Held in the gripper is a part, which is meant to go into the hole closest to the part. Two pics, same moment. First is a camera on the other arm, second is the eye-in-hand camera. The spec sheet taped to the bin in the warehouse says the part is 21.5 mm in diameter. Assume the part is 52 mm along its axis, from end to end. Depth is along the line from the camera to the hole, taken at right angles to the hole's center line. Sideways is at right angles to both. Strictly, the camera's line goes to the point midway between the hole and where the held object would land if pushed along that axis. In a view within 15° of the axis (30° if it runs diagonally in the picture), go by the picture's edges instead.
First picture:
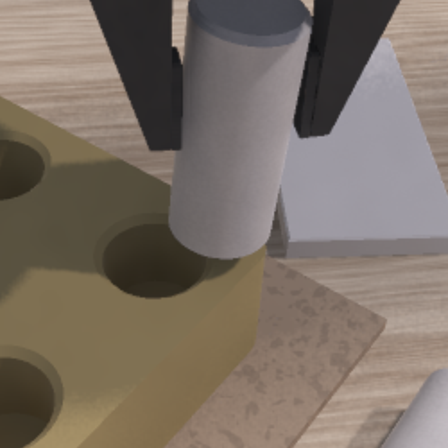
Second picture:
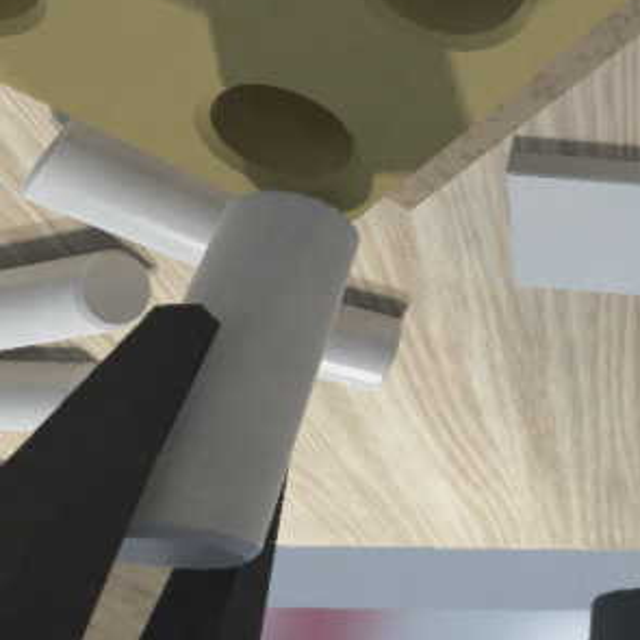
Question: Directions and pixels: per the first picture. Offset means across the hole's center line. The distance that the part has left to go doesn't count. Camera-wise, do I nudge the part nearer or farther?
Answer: nearer

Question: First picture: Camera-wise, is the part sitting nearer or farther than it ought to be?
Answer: farther

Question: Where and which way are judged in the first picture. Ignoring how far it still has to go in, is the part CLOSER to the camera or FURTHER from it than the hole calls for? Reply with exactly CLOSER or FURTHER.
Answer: FURTHER

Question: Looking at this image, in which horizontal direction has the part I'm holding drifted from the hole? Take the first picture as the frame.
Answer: To the right.

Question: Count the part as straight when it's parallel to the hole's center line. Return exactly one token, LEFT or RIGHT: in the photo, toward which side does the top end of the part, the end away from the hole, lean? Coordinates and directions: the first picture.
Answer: RIGHT

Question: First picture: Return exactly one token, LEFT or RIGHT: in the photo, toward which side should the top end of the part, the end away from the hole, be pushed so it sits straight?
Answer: LEFT

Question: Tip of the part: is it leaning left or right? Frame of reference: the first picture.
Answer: Left.
